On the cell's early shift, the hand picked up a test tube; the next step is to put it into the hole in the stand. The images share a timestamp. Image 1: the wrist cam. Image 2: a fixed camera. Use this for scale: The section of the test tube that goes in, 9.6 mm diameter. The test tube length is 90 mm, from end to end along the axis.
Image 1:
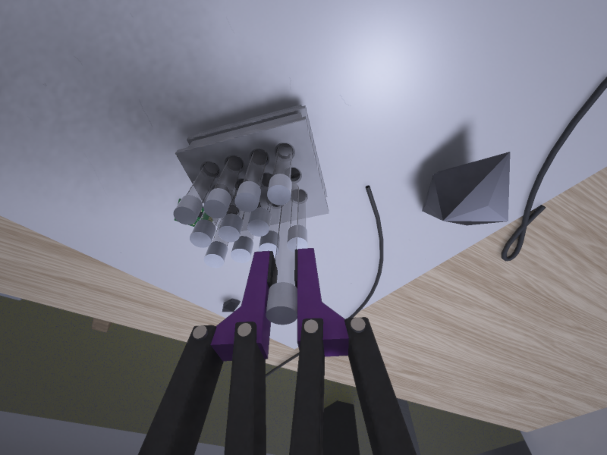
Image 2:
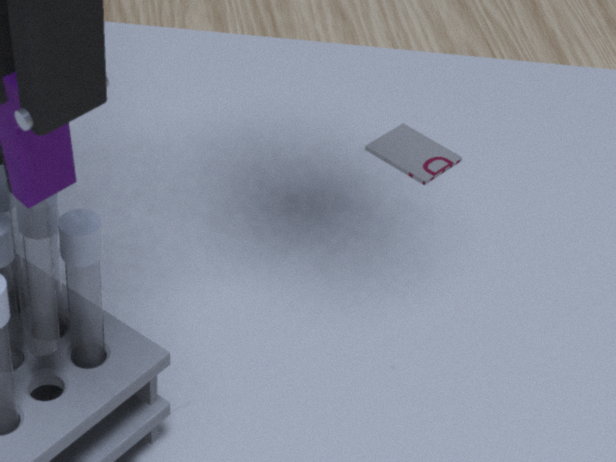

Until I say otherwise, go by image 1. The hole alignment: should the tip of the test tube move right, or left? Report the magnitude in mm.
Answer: 0 mm
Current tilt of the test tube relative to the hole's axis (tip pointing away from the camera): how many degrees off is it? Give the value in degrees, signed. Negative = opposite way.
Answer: 0.0
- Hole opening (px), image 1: (292, 175)
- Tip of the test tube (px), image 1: (291, 188)
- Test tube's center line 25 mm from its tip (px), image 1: (289, 212)
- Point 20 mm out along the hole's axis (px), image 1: (291, 191)
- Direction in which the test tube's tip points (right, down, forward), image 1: [0.01, -0.62, 0.78]
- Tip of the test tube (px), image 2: (42, 344)
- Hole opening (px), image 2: (46, 384)
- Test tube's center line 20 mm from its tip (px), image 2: (37, 291)
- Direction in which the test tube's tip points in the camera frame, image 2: [-0.06, 0.76, 0.64]
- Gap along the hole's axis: 16 mm
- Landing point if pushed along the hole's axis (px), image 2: (46, 384)
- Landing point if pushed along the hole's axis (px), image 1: (292, 175)
